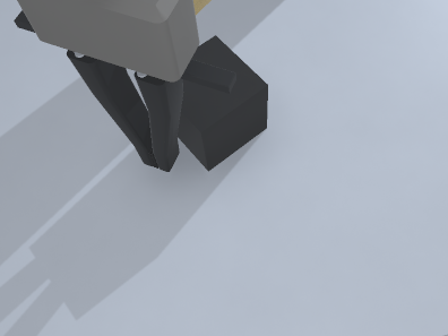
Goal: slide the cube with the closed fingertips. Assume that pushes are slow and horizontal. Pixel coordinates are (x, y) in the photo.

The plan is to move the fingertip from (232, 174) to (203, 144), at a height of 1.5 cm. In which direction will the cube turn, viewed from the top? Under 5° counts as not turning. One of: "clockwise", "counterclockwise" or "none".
clockwise
